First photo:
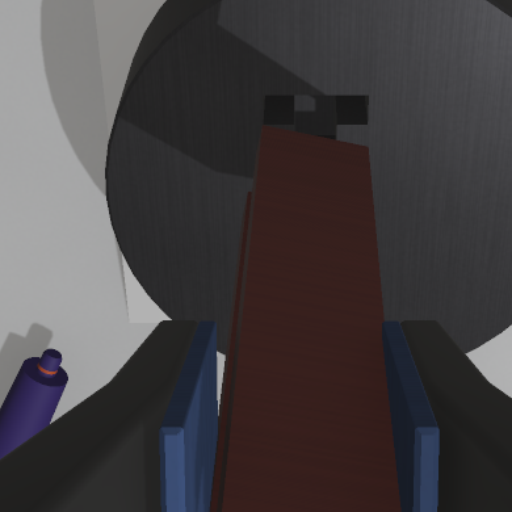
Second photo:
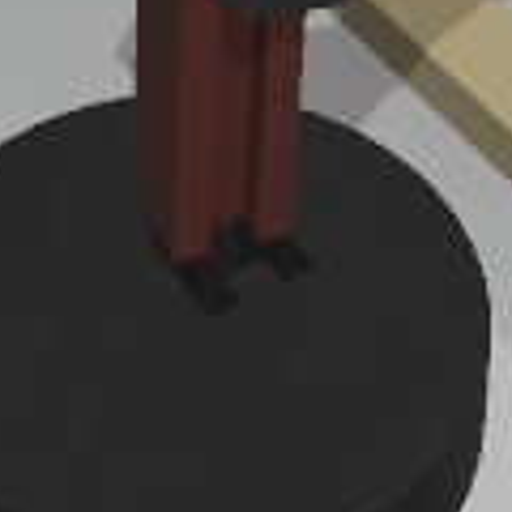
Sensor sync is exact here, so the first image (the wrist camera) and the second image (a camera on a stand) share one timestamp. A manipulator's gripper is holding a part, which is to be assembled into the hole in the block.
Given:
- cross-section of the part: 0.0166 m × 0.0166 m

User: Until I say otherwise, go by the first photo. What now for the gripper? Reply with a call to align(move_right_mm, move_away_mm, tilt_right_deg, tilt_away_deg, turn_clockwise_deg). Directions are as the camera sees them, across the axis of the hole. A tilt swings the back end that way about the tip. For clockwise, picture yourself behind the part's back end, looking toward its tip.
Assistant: align(1.9, -1.8, 1, 3, -12)

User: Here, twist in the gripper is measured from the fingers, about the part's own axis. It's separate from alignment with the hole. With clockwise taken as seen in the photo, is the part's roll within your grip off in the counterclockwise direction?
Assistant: No

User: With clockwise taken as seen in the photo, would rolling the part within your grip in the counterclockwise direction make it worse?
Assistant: No
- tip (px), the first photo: (304, 183)
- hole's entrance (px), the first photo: (315, 142)
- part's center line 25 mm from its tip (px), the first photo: (302, 266)
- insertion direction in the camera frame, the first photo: [0.00, -0.57, 0.82]
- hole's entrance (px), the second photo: (230, 252)
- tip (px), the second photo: (210, 204)
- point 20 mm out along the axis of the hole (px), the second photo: (228, 162)
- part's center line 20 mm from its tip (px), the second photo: (215, 107)
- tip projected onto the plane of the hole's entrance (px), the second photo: (211, 248)
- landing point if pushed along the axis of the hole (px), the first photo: (304, 152)

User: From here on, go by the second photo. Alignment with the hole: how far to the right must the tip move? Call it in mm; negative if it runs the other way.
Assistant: 2.5

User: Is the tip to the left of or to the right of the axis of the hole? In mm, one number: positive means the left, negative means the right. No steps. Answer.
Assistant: 2.5
